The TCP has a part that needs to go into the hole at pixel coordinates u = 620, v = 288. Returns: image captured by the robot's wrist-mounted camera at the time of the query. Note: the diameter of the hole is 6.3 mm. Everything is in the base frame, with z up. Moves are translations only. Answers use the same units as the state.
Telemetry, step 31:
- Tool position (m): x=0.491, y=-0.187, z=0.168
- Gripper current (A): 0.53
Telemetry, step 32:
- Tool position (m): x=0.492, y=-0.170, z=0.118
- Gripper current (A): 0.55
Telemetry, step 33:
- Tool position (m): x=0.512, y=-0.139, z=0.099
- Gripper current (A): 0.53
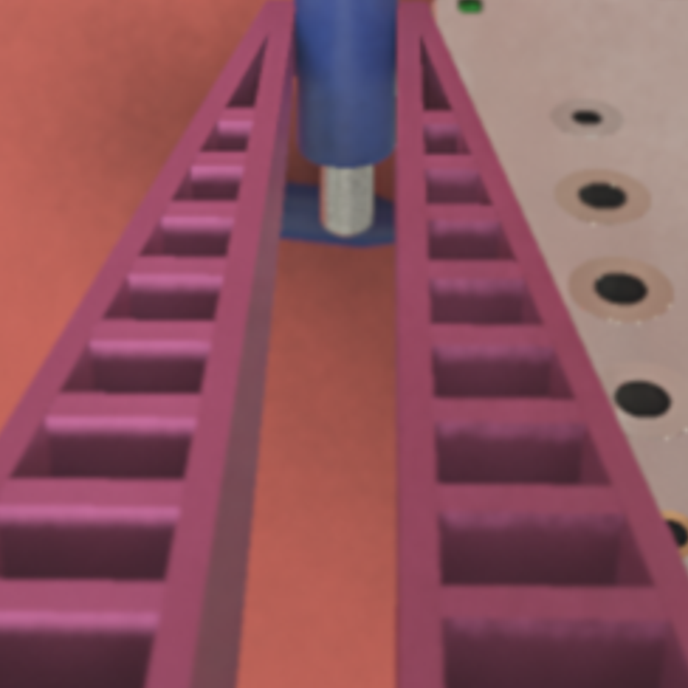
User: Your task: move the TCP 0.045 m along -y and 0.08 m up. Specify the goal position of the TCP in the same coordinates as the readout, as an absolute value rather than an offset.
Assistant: x=0.512, y=-0.184, z=0.179
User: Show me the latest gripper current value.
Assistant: 0.53 A
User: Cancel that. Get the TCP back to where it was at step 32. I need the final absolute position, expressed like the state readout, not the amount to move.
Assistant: x=0.492, y=-0.170, z=0.118
